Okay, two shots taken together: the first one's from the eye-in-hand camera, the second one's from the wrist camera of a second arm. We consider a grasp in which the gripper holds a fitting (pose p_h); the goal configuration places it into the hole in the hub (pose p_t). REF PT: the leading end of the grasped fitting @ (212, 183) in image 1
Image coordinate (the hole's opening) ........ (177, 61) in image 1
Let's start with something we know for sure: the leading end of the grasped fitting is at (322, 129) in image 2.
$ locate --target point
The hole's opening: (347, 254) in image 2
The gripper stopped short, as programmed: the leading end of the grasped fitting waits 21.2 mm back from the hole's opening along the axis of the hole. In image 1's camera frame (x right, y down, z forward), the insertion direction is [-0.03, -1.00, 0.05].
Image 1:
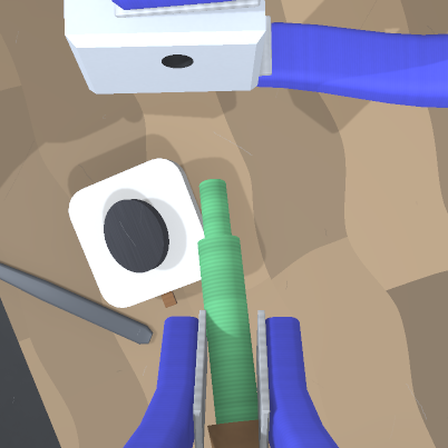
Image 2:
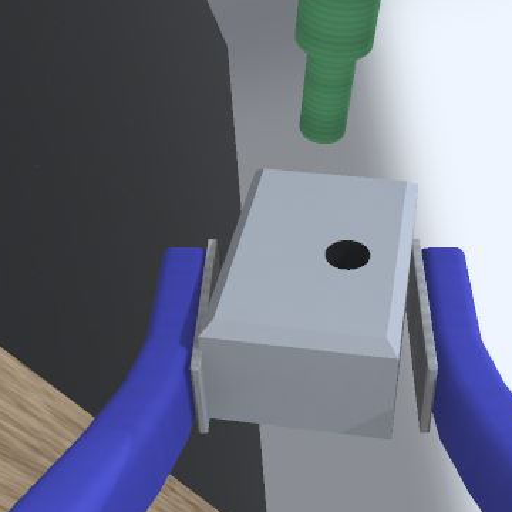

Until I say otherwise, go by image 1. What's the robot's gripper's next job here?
Tilt the fitting's tail end 4° to the left and 7° further from the camera, pivoting on its leading end. Shift the fitting 5.4 mm to the left and 2.4 mm nearer to the camera. Then slide it straight in.
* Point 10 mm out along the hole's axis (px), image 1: (179, 117)
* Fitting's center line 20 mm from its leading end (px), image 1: (224, 293)
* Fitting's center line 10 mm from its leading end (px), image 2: (333, 45)
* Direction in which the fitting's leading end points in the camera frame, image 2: [-0.10, 0.67, 0.73]
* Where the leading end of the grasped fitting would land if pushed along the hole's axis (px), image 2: (321, 281)
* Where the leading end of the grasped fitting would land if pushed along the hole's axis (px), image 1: (208, 66)
